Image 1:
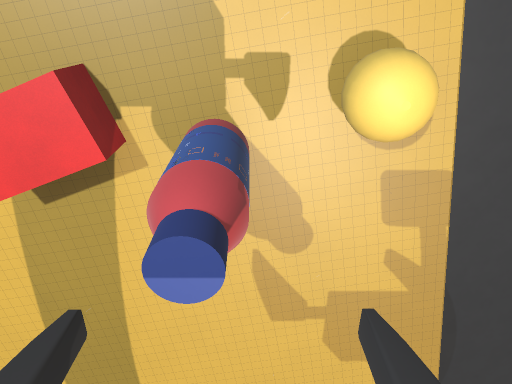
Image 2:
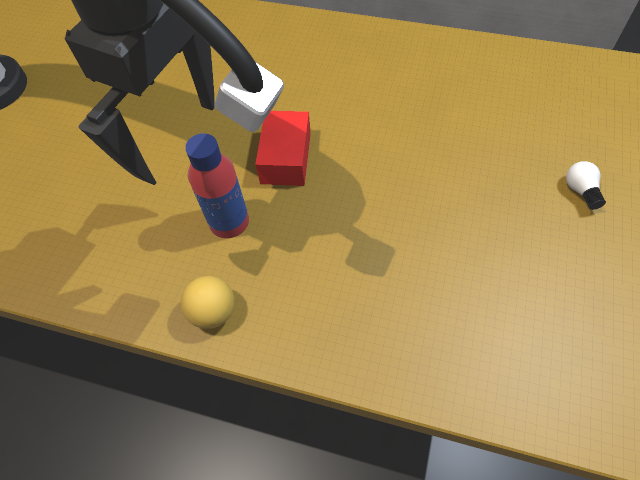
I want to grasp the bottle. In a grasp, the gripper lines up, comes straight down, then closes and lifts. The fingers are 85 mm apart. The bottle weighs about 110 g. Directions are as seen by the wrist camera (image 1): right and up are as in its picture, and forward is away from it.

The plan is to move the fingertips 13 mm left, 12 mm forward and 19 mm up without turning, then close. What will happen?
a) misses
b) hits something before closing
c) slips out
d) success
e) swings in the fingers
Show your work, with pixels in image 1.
Open fingertips: (63, 253) and (311, 253)
Their height above the table: 118 mm
Way in: clear.
The fingers overlap it by 5 mm from their tips.
Width at the pads: 27 mm
Once gripped, the pads press on it head-on.
Weight: about 110 g
Center of mass: (206, 186), 4 mm horizontally from the middle of where it's gripped
The pads can hold that.
Answer: d

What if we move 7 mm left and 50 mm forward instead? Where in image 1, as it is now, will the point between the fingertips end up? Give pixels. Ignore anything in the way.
(218, 280)

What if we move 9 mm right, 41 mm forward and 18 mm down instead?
(252, 329)
